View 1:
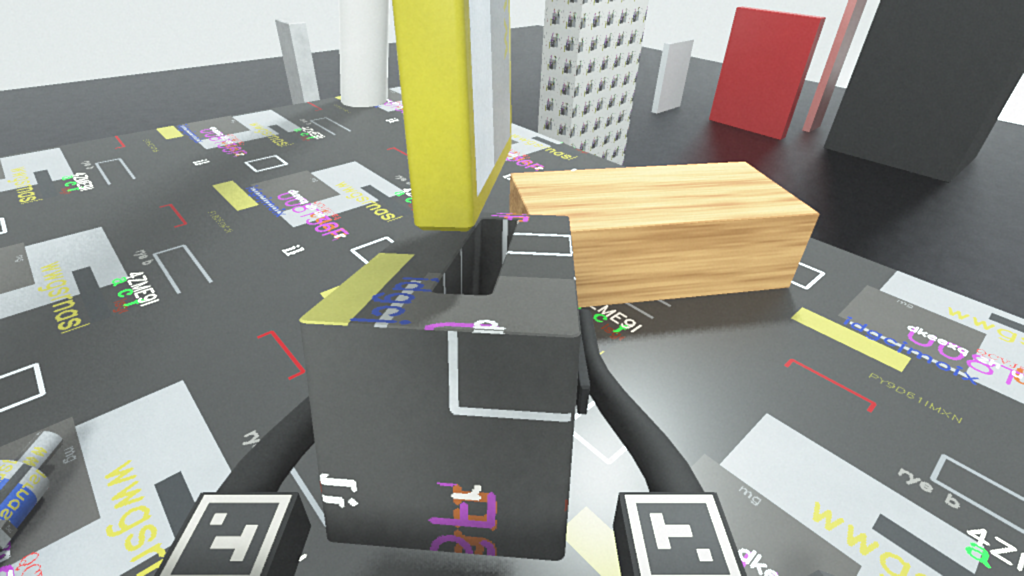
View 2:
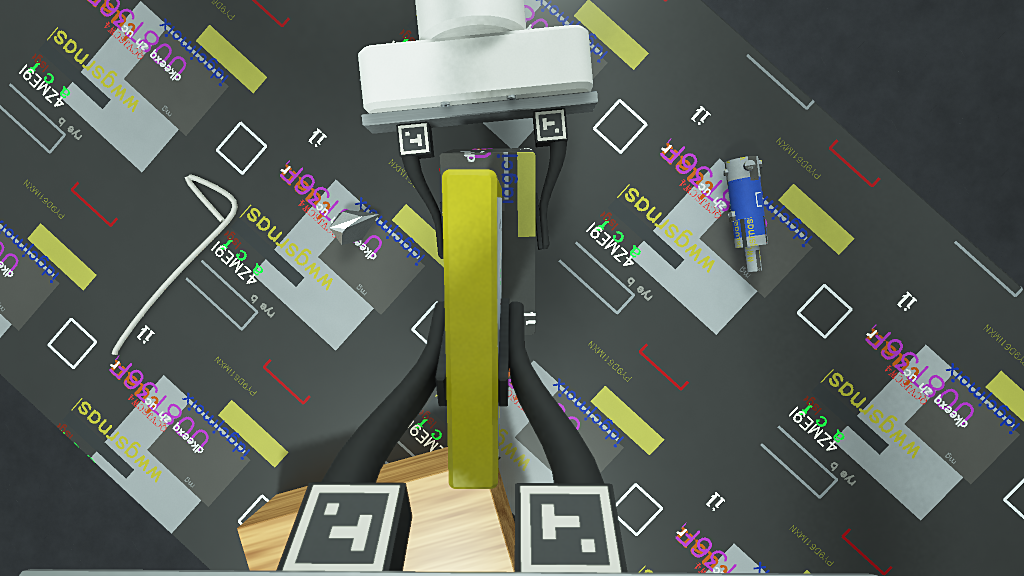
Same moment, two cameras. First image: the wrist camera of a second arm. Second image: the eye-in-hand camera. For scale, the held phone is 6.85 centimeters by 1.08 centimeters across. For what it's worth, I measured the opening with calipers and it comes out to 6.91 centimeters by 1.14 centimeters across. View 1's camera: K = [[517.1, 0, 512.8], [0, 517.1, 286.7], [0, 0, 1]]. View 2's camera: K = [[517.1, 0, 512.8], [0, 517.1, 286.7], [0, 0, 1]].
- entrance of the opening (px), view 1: x=485, y=246
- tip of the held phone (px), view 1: x=474, y=181
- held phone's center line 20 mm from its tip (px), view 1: x=470, y=90
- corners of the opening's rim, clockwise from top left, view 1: x=481, y=217, x=518, y=218, x=490, y=295, x=429, y=292
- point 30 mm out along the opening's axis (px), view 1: x=485, y=119
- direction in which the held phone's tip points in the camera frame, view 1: [0.01, 0.89, 0.45]
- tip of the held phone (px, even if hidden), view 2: x=490, y=260
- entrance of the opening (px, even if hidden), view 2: x=487, y=256
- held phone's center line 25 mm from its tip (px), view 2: x=488, y=267
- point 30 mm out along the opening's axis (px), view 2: x=484, y=272
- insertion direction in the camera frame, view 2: [0.00, -0.30, 0.96]
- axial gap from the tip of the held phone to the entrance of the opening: 0.0163 m
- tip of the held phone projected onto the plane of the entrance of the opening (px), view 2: x=492, y=252
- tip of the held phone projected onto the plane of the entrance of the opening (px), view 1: x=475, y=248

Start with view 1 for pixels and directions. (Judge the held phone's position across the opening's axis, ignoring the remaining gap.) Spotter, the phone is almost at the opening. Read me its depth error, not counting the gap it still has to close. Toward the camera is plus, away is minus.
+2.0 mm

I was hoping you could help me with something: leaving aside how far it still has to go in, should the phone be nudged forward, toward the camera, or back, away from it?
back

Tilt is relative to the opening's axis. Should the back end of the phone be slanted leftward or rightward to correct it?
It should be slanted rightward.

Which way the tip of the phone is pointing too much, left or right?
It points too much to the right.

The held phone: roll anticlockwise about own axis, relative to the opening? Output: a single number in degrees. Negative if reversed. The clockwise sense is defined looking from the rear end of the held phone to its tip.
-1

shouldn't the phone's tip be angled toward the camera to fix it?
yes

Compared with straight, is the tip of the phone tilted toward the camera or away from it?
The tip is tilted 7° away from the camera.

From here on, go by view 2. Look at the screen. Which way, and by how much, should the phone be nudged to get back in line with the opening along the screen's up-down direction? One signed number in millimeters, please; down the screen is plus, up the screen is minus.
+2.4 mm

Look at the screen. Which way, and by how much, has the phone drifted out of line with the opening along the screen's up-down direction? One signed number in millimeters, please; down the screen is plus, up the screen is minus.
-2.4 mm

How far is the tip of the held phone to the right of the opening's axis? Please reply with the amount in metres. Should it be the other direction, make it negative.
0.0021

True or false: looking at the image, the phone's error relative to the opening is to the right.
True
